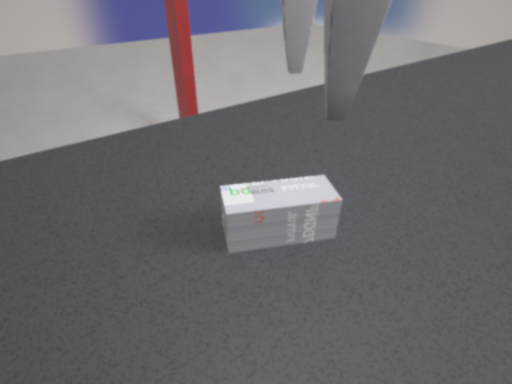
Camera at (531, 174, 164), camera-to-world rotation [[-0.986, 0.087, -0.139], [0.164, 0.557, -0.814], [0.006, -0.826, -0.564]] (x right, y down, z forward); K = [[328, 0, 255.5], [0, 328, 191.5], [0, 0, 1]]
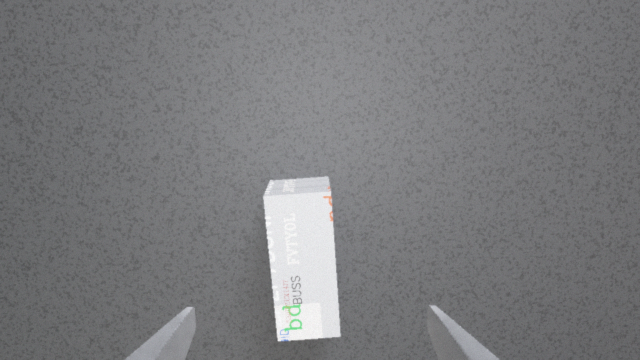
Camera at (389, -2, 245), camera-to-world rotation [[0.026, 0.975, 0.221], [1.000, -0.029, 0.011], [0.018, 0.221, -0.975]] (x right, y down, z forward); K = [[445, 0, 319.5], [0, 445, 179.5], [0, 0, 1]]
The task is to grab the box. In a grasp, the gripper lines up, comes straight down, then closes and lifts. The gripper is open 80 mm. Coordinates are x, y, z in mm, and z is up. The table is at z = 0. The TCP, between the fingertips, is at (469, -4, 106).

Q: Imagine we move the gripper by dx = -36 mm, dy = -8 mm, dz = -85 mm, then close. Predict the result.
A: The fingers miss it, and close on air.

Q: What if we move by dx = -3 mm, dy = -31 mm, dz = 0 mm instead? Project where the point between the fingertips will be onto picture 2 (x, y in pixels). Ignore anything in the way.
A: (220, 310)

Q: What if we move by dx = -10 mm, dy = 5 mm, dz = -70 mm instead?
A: (321, 223)

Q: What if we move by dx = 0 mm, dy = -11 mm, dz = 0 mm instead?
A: (280, 317)

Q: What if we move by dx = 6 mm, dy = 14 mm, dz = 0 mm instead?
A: (351, 331)

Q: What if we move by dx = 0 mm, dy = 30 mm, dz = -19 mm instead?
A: (389, 288)

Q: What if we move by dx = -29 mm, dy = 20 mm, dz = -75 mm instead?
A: (350, 183)

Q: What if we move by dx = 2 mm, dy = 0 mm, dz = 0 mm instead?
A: (312, 322)

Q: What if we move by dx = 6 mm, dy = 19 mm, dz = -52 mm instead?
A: (353, 267)
